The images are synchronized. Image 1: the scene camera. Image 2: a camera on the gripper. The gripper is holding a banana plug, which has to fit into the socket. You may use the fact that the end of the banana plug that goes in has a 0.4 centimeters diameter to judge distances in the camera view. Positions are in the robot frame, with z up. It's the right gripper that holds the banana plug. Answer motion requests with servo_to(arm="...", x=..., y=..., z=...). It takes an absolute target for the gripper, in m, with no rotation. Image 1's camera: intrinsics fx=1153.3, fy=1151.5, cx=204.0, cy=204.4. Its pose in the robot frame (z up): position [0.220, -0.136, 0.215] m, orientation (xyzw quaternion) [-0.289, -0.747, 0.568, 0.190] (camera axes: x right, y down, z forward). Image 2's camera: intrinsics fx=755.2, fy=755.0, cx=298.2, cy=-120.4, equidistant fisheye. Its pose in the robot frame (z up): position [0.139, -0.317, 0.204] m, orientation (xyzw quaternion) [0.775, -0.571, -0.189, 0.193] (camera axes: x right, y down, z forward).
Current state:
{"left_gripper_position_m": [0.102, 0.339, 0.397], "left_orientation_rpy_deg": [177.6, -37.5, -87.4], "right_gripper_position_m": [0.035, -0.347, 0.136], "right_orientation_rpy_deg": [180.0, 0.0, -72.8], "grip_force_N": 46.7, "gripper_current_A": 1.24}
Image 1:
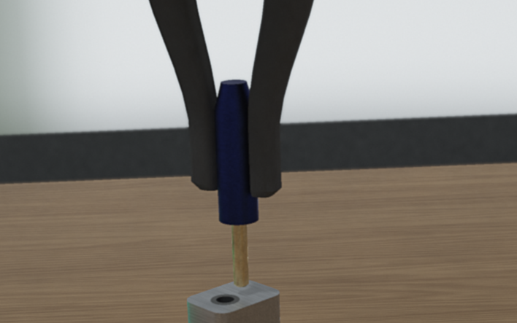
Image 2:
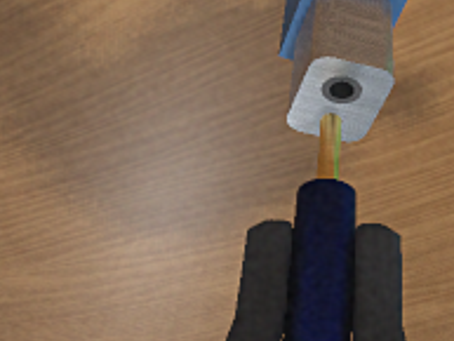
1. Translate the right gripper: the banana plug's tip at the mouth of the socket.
servo_to(arm="right", x=0.041, y=-0.347, z=0.134)
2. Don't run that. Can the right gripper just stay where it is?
servo_to(arm="right", x=0.035, y=-0.347, z=0.136)
